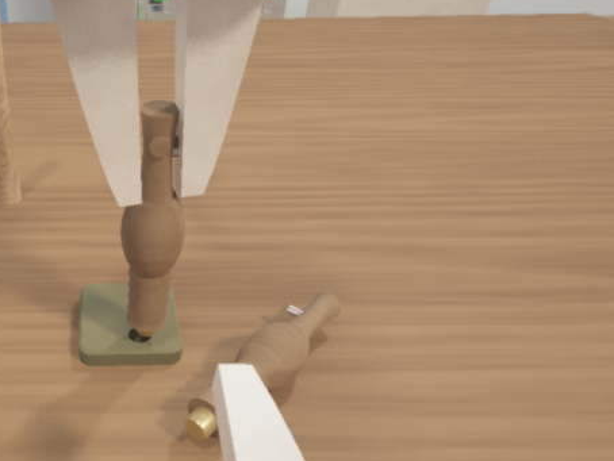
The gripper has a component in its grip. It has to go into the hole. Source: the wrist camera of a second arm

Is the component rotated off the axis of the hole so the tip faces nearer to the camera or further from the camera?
Further
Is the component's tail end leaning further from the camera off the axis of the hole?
No
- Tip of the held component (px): (146, 329)
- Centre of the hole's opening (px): (139, 334)
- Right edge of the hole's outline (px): (151, 335)
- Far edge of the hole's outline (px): (140, 326)
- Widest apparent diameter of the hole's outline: 24 px
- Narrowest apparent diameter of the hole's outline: 16 px
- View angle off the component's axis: 44°
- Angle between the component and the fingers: 6°
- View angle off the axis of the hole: 48°
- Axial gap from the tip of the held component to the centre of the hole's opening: 4 mm
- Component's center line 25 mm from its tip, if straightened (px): (148, 281)
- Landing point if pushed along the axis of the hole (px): (146, 336)
